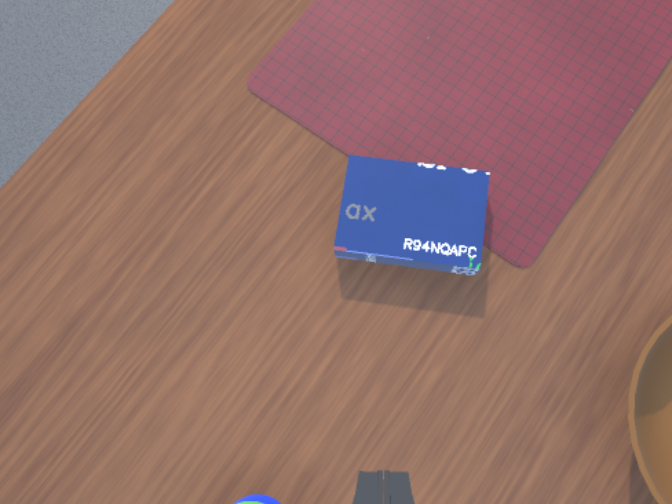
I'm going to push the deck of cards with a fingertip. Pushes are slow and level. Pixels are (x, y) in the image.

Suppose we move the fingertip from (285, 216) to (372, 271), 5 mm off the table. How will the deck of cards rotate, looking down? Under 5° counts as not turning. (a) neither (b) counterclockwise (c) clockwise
b

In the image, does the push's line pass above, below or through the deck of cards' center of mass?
Below it

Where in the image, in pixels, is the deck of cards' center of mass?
(411, 214)
